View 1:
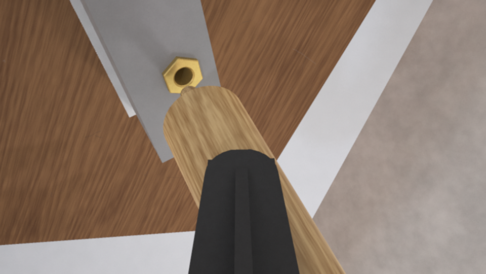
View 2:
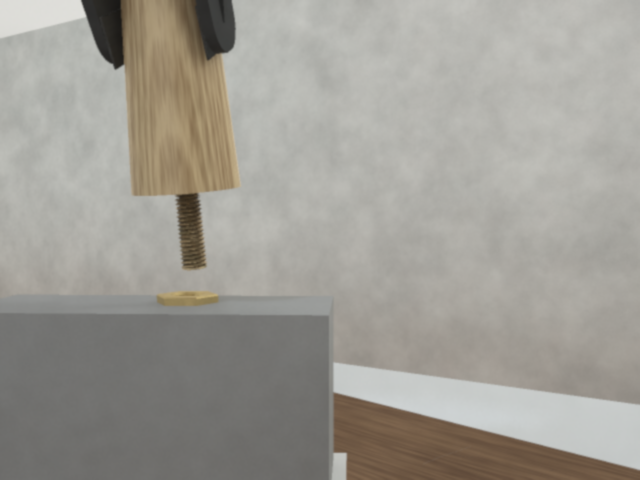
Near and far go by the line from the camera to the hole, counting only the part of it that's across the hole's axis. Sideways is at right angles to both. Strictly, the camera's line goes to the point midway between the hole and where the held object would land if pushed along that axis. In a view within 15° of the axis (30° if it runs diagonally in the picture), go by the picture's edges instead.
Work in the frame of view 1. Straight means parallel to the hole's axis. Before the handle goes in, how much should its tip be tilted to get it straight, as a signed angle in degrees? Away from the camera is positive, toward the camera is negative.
-5.4°
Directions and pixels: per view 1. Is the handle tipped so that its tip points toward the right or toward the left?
Its tip points toward the right.
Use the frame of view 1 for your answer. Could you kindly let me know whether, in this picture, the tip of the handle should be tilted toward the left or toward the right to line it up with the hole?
The tip should be tilted toward the left.
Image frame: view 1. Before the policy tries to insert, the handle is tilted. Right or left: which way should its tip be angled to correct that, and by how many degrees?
Left, 5.4 degrees
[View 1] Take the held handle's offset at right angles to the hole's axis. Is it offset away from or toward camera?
Away
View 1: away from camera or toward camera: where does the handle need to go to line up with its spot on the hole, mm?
toward camera, 2.0 mm
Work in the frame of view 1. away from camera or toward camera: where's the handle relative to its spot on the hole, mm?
away from camera, 2.0 mm
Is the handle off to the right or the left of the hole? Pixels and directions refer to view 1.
It's off to the left.
